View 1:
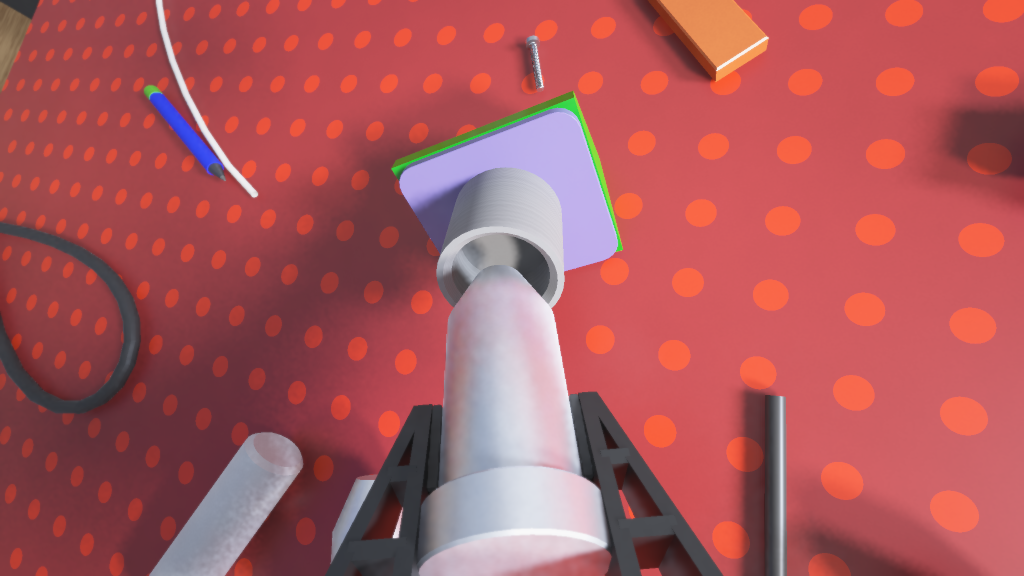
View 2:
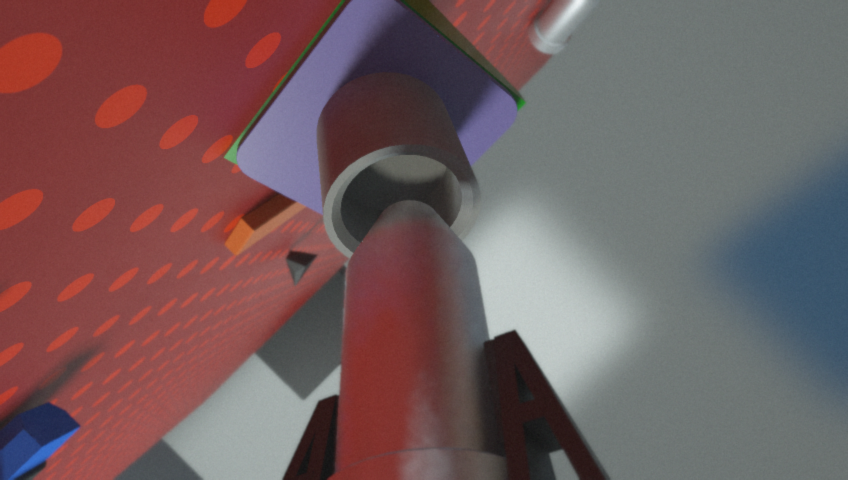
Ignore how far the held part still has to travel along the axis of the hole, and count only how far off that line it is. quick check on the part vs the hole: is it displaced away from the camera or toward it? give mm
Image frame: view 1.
toward the camera, 1.1 mm
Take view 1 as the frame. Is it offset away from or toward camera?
Toward
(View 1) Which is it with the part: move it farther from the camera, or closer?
Move it farther from the camera, 1.1 mm.
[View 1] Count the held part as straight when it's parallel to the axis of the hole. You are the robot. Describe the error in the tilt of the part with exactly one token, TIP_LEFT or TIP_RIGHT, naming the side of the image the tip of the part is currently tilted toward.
TIP_LEFT
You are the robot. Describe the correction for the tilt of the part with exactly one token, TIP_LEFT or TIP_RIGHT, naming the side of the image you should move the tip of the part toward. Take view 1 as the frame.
TIP_RIGHT
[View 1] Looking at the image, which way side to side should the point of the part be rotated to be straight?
Right
